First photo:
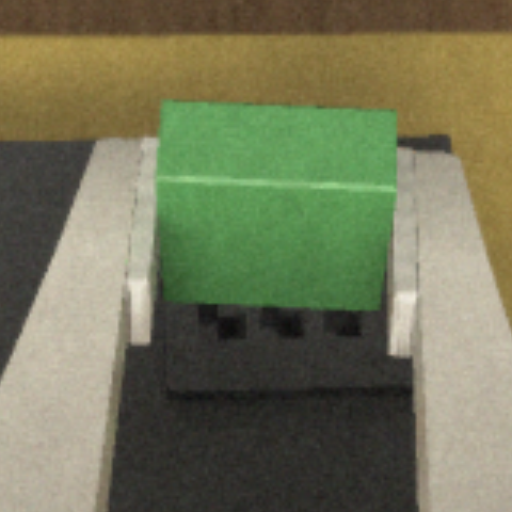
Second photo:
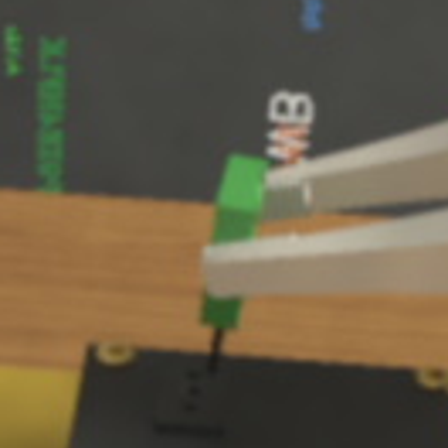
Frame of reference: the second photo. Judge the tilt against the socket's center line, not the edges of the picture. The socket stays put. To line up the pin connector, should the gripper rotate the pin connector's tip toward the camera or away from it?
Rotate the tip 4° toward the camera.
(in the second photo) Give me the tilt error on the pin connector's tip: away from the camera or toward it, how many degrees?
Away from the camera, 4°
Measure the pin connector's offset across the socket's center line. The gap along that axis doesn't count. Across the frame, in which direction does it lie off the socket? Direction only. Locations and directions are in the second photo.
right
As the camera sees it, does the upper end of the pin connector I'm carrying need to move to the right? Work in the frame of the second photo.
No
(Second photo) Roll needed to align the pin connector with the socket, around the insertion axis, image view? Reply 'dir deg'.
ccw 6
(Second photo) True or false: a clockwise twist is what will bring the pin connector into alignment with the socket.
False
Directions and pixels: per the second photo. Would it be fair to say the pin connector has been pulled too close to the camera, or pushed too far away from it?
pulled
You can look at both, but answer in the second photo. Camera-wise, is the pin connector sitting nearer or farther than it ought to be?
nearer
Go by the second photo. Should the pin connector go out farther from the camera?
Yes
